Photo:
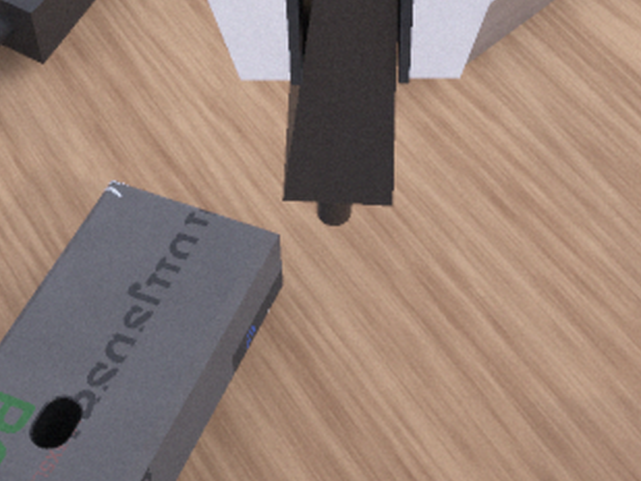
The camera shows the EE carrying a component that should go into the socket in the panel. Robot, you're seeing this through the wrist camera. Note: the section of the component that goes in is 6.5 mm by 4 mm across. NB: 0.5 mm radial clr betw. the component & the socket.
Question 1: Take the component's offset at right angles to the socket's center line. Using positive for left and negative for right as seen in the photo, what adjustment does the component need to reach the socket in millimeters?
+37 mm
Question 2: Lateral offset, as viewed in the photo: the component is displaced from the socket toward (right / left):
Right
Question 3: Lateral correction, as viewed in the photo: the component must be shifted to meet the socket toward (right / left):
Left
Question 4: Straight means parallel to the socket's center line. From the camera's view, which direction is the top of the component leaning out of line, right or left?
Right
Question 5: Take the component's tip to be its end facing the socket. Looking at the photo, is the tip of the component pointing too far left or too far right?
It's pointing too far left.
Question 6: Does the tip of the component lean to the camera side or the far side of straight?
It leans to the far side, by 4°.
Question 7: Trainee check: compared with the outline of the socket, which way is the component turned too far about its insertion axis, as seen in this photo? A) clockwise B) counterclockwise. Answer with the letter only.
B
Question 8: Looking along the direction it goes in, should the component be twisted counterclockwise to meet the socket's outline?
No.
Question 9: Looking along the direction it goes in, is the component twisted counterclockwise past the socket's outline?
Yes.
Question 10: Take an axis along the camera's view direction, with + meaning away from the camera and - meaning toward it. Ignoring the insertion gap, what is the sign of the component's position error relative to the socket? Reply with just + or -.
+
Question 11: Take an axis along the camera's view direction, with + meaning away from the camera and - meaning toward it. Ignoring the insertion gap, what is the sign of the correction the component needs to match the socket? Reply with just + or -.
-
